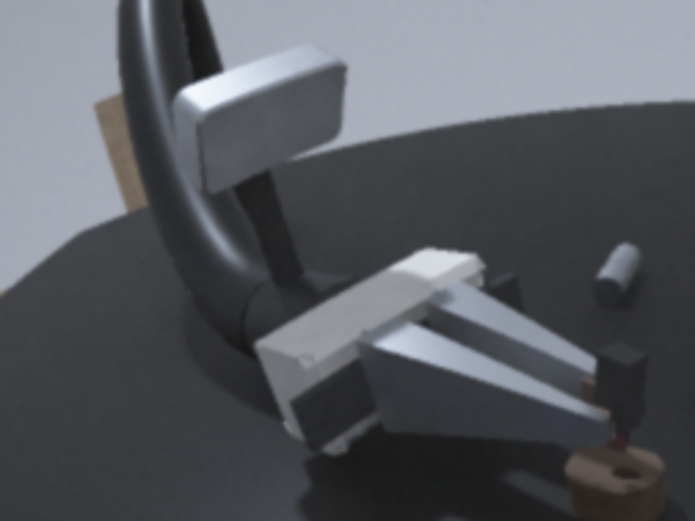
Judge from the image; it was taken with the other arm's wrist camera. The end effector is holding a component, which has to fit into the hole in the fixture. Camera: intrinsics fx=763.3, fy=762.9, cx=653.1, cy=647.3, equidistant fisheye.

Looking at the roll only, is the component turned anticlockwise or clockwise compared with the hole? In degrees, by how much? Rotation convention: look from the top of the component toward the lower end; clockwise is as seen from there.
Can't tell exactly from this view: somewhere between 28 degrees clockwise and 9 degrees anticlockwise. I'd look again from closer, or from another side.

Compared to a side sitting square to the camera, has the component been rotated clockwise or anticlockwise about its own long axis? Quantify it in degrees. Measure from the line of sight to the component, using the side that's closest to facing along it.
Unclear from this view: probably between 64 degrees clockwise and 26 degrees clockwise. A closer look or another angle would help.

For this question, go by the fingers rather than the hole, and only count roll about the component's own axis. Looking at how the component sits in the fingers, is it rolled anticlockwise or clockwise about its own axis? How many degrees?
Can't tell exactly from this view: probably between 19 degrees clockwise and 18 degrees anticlockwise. A closer look or another angle would help.

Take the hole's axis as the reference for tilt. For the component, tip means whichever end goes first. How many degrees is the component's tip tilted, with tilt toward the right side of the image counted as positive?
-8°

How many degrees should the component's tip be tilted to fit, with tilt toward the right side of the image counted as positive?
8°

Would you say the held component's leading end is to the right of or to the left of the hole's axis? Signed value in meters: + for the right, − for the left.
-0.003

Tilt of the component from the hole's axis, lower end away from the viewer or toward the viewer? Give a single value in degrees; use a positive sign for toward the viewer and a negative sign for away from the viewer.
-1

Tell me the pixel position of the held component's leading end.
(614, 445)

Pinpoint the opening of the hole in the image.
(625, 473)

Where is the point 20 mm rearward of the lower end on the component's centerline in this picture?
(619, 390)

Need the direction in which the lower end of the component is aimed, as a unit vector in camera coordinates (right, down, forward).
[-0.10, 0.64, 0.76]

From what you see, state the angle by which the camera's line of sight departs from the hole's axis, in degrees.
53

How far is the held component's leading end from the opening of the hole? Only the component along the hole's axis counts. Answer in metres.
0.012 m

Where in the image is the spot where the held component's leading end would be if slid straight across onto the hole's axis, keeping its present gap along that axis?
(623, 443)

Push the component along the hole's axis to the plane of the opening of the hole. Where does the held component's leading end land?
(617, 475)

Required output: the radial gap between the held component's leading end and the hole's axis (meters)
0.003
